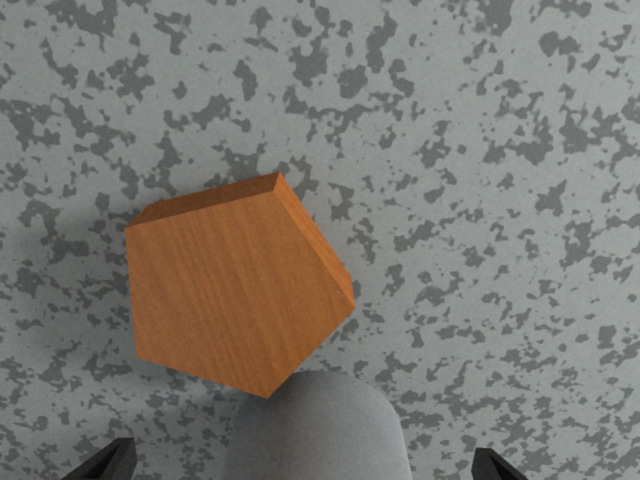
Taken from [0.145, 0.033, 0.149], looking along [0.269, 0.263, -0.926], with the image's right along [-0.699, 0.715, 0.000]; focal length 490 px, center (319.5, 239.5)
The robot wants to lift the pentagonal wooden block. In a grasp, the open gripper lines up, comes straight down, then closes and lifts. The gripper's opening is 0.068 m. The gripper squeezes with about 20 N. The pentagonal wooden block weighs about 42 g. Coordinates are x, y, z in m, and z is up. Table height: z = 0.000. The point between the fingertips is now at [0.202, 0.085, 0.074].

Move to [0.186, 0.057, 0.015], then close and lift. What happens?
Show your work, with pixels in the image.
Open fingertips: [163, 208] and [397, 216]
Their height above the table: 0.015 m
Way in: a finger hits the pentagonal wooden block at [145, 222].
Answer: A finger hits the pentagonal wooden block on the way in.
